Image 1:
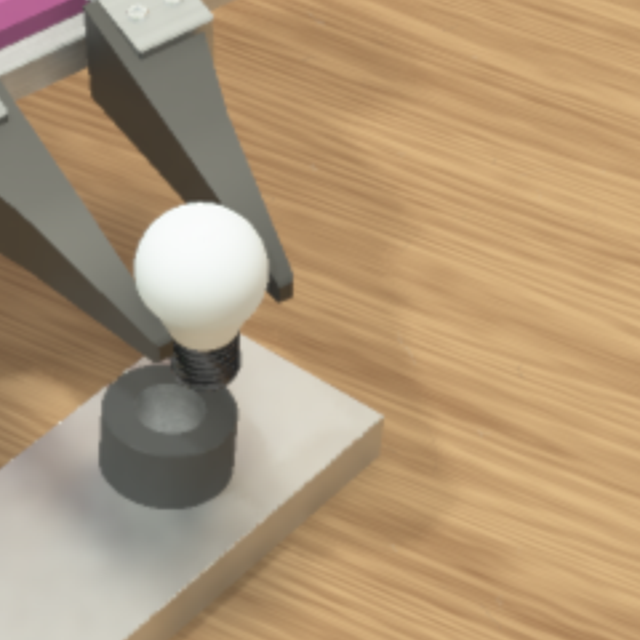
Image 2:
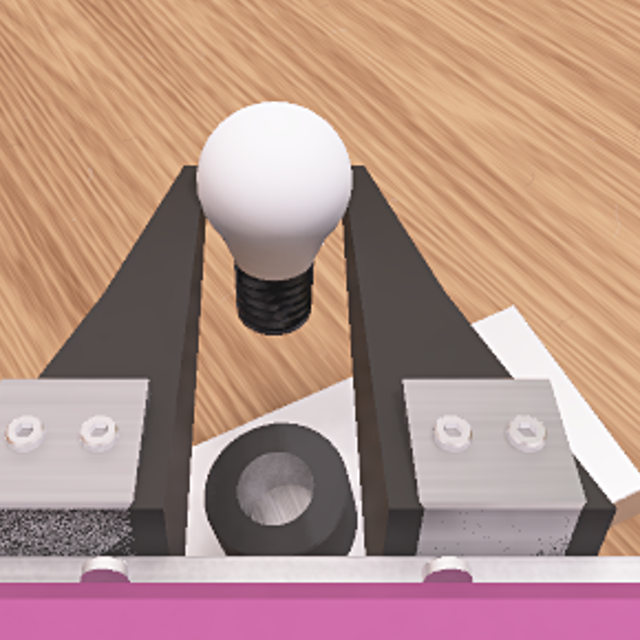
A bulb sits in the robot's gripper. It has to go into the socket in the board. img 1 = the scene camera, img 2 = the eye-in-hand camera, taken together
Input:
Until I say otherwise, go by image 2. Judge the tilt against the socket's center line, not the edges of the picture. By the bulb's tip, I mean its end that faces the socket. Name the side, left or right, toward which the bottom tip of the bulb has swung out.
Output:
left

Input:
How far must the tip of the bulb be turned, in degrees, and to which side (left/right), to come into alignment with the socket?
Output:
12 degrees, right

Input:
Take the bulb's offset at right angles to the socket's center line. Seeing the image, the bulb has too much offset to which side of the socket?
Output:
The right

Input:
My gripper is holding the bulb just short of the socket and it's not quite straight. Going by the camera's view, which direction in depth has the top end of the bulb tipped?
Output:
Away from the camera

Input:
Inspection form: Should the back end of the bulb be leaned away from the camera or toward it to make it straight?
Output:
The back end should be leaned 5° toward the camera.

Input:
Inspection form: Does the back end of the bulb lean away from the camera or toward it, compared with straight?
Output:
The back end leans 5° away from the camera.

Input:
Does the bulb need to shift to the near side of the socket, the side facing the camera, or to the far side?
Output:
near
